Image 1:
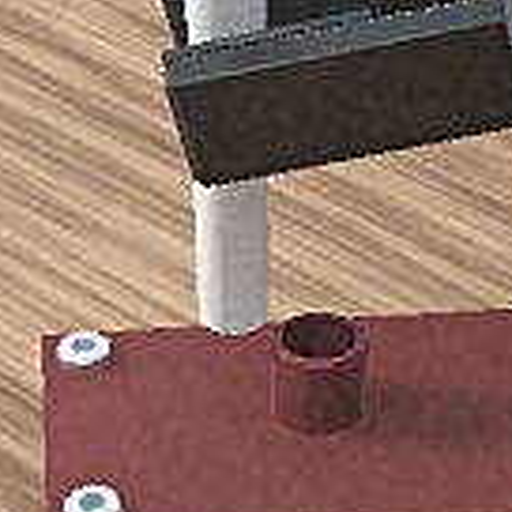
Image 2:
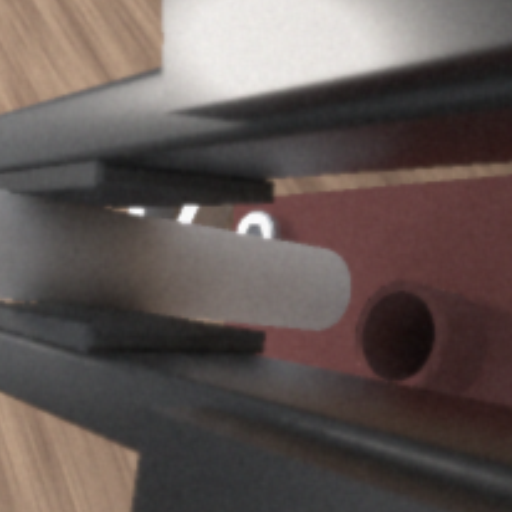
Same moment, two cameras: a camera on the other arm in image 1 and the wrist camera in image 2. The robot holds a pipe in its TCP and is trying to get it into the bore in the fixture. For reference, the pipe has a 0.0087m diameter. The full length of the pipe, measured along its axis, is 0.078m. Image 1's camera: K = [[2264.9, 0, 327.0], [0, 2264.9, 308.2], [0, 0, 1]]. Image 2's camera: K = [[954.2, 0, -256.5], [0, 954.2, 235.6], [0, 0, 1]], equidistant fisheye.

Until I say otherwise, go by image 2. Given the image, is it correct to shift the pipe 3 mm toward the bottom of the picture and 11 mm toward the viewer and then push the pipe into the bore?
No. Swing the pipe's rear end 4° toward the top of the picture, pivoting on its tip. Then make that move, and push it straight in.
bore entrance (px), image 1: [319, 337]
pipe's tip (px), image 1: [234, 311]
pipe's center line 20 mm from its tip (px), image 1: [230, 180]
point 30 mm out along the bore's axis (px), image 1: [322, 126]
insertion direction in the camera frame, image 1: [-0.02, 0.81, 0.58]
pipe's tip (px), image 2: [319, 289]
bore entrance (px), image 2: [397, 336]
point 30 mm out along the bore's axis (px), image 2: [215, 295]
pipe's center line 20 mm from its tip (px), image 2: [197, 272]
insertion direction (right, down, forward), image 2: [0.93, 0.17, 0.33]
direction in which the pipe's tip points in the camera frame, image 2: [0.94, 0.12, 0.32]
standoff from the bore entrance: 1 mm
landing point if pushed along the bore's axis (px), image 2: [325, 291]
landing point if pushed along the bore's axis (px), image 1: [234, 320]
